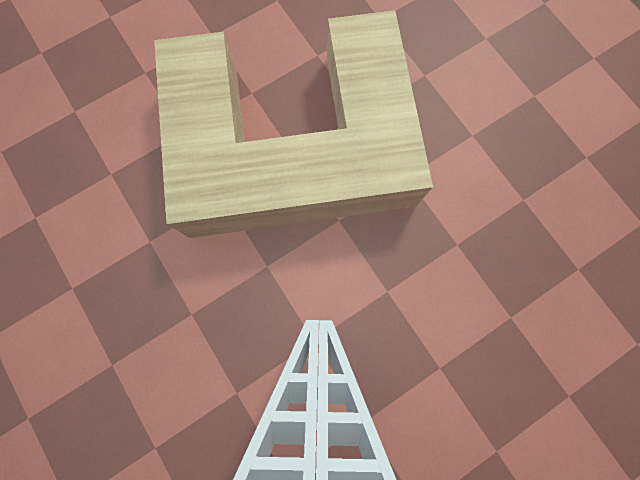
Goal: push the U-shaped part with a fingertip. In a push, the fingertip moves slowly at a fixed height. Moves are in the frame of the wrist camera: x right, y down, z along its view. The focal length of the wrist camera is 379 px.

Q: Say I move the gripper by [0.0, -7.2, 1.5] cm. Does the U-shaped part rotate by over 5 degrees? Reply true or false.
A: true

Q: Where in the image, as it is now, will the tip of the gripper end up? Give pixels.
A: [317, 119]

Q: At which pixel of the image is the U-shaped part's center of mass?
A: [292, 138]

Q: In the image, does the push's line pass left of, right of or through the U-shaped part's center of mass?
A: Right of it

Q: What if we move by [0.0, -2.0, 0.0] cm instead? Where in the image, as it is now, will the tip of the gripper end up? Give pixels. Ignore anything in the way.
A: [318, 266]

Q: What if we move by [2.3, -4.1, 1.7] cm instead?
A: [380, 206]
